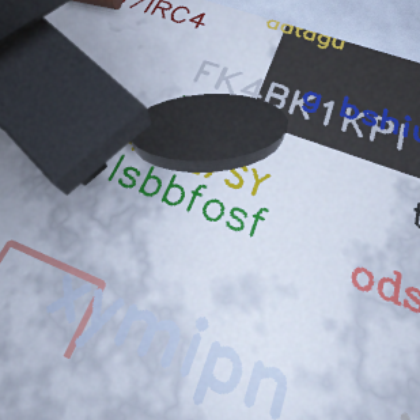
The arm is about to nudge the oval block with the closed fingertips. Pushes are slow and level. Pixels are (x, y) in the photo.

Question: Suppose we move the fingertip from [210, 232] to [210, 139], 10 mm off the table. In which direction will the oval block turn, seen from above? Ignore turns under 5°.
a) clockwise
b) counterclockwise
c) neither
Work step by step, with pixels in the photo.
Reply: In the photo, it goes mostly up.
The center of mass is at [208, 132].
The push's line passes through the center of mass.
Pushing up, through the center of mass, slides it with almost no turn.
Answer: c
